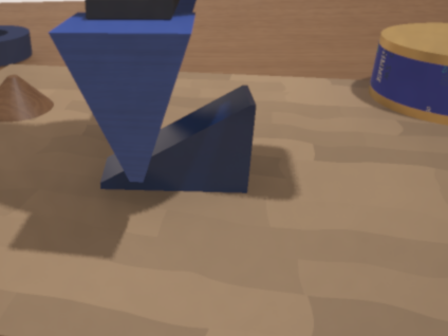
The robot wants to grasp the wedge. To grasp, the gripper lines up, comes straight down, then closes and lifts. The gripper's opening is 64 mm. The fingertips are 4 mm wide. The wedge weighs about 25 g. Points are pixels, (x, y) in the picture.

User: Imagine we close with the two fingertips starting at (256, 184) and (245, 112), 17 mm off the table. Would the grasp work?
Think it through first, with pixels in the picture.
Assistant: Way in: clear.
The fingers overlap it by 20 mm from their tips.
Width at the pads: 22 mm
Once gripped, the pads press on it head-on.
Weight: about 25 g
Center of mass: (193, 150), 21 mm horizontally from the middle of where it's gripped
The pads can hold that.
Answer: Yes
